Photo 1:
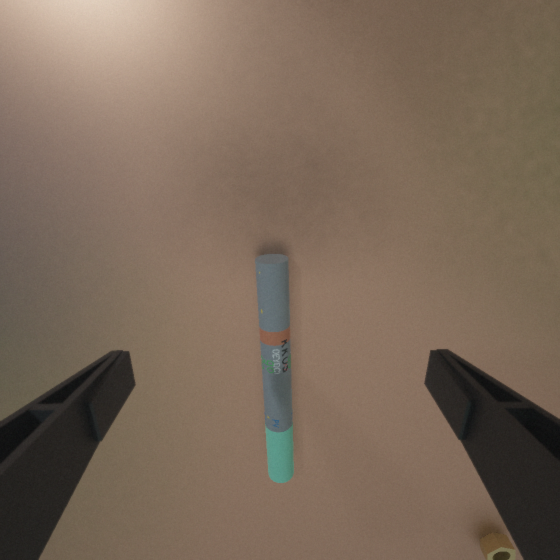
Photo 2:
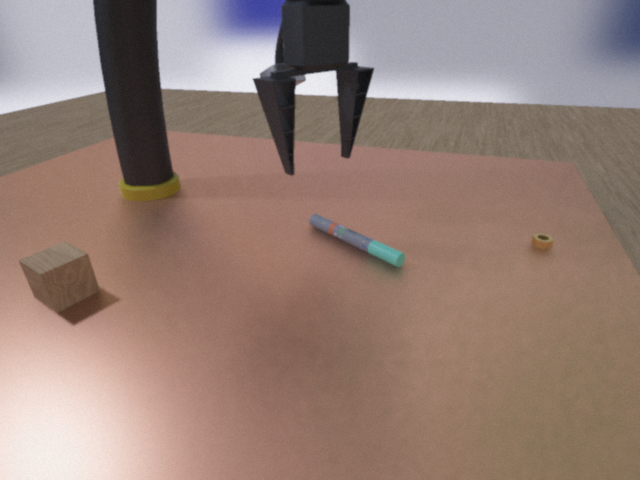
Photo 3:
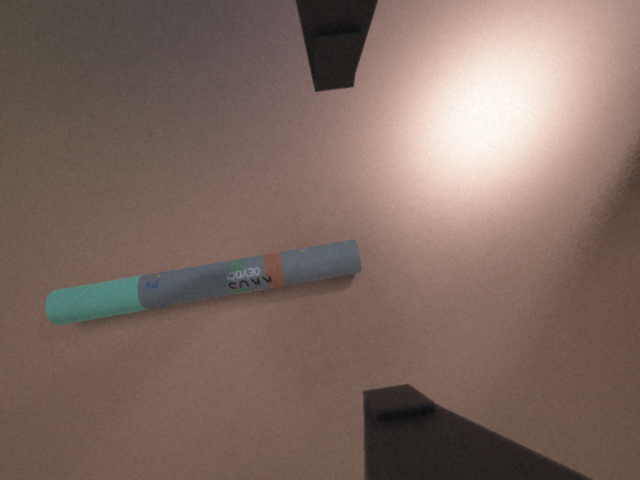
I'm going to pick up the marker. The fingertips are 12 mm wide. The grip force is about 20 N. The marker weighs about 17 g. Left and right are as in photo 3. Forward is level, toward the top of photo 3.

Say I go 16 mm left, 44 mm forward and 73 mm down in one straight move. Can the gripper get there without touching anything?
No
